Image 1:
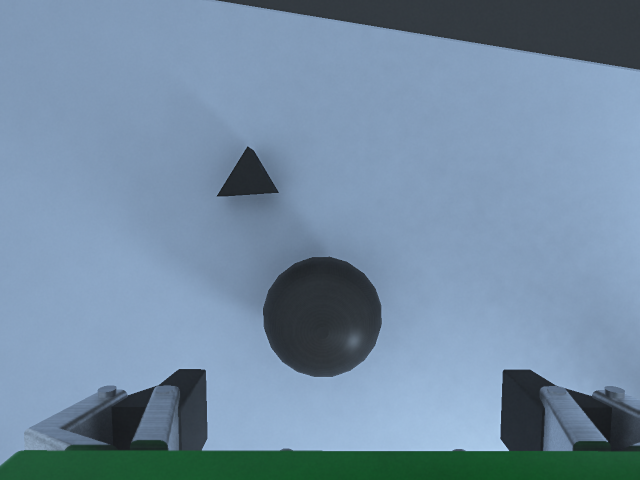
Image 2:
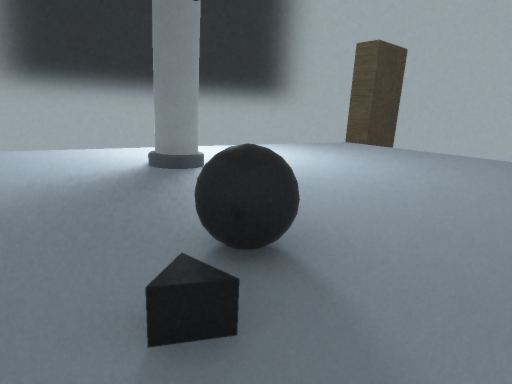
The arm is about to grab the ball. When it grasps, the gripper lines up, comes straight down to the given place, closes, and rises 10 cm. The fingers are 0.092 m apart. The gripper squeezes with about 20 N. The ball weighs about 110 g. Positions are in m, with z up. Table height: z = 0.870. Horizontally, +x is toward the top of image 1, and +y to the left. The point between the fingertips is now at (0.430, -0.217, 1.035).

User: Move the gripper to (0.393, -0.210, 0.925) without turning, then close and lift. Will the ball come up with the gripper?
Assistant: No.

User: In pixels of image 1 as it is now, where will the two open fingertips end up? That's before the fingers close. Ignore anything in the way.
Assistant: (244, 380) and (410, 380)

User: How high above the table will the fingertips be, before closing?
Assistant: 0.055 m

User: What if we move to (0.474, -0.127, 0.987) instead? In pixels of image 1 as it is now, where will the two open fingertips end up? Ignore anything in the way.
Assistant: (11, 248) and (237, 248)

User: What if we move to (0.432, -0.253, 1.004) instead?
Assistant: (320, 363) and (563, 363)
